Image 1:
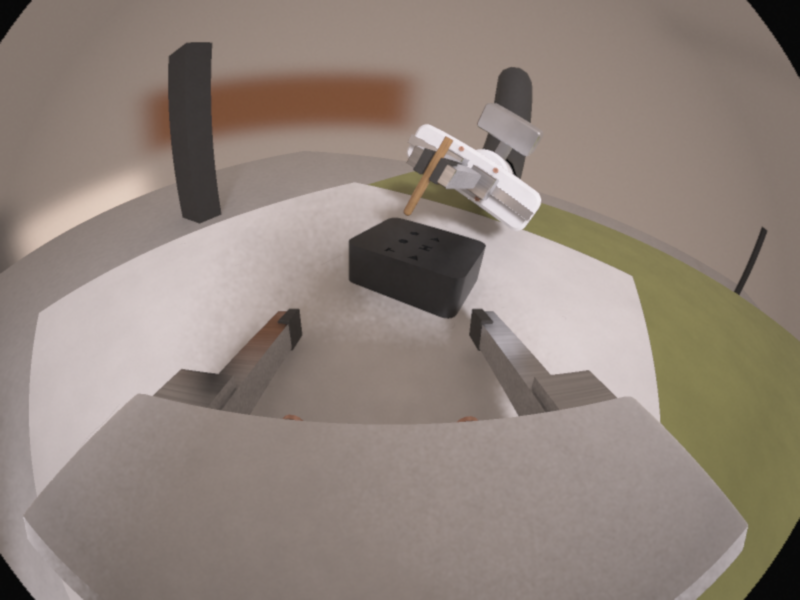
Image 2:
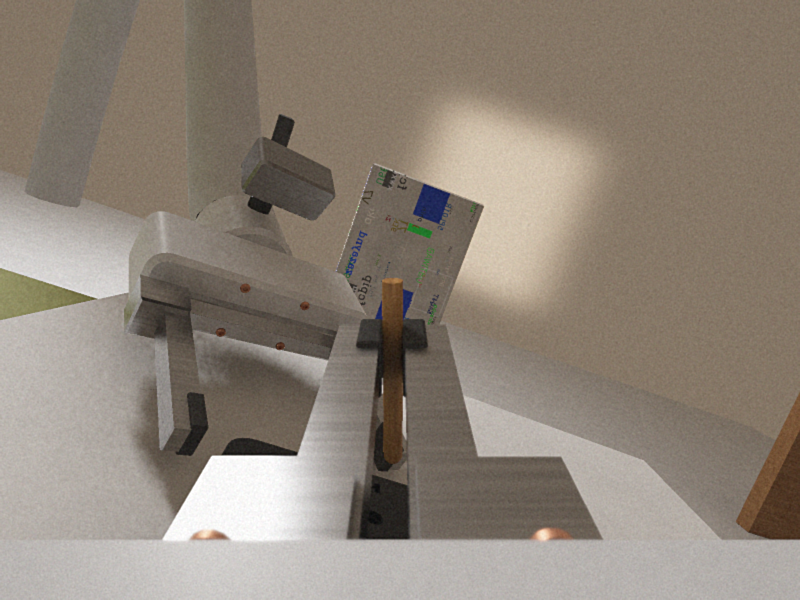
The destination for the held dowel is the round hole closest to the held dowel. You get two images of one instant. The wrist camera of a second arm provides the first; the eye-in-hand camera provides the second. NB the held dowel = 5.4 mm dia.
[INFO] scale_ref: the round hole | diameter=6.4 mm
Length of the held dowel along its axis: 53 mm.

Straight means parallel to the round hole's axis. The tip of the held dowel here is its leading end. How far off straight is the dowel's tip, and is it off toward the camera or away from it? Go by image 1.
1.6°, away from the camera
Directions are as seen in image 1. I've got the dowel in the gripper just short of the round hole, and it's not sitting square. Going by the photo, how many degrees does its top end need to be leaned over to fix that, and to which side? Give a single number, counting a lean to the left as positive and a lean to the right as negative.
21.7°
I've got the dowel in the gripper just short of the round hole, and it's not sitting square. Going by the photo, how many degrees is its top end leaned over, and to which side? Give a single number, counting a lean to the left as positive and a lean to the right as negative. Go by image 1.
-21.7°
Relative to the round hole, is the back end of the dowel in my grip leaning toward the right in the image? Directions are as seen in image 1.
Yes
